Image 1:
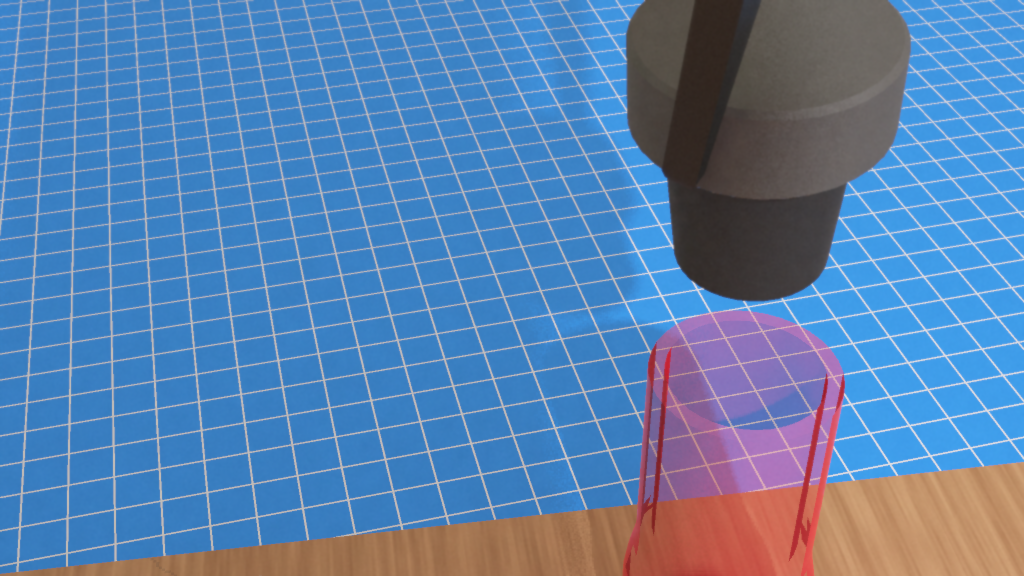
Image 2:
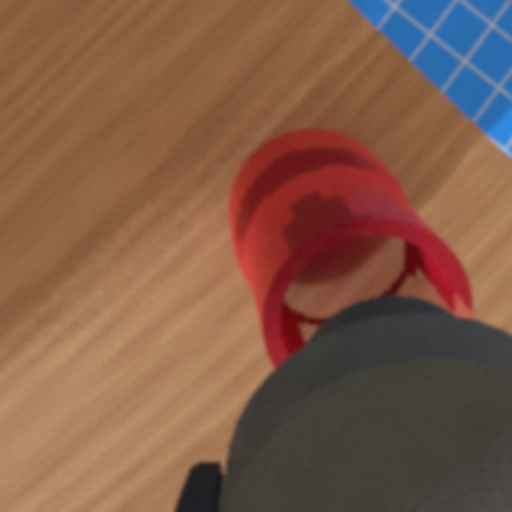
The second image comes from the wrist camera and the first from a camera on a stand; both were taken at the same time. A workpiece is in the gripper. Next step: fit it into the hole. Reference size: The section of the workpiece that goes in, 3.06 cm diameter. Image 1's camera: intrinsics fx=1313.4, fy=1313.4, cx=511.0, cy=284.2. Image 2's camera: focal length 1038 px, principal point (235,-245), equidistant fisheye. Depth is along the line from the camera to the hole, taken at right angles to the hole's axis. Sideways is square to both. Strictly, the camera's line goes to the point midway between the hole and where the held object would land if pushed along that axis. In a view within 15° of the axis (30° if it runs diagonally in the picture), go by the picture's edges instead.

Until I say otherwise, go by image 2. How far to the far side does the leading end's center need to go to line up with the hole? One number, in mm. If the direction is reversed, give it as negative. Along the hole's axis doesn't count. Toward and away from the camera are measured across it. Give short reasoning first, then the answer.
Image 2: leading end at (389,378), hole at (369,318)
Image 1: leading end at (750,247), hole at (745,372)
Let g be the gap along the axis, d the offset away from image 2's camera, and s the offset to the right in image 2
s ≈ -1.7 mm
In image 2 it looks 9.6 mm out along the axis: 0.38 g + 0.93 d + 0.01 s = 9.6
In image 1 it looks 21.9 mm out along the axis: 0.75 g + 0.02 d + 0.67 s = 21.9
Solving: g = 30.8 mm, d = -2.2 mm
Answer: 2.2

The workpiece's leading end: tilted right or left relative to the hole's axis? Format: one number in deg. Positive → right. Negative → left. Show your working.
Leading end at (389,378)
30 mm back along its center line: (407,473)
If it were straight, that would be at (436,469)
The difference has a component of 27.1 px left
At about 8.47 px/mm, that's 27.1 / 8.47 = 3.2 mm
Its rear end leans asin(3.2 / 30) = 6° that way, so its leading end points right
Answer: 6
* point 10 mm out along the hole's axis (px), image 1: (751,333)
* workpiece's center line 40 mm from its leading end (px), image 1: (764,58)
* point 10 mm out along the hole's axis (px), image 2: (379,337)
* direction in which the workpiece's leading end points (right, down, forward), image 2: [0.06, 0.19, 0.98]
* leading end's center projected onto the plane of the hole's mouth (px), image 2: (355,312)
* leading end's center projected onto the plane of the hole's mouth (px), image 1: (733,377)
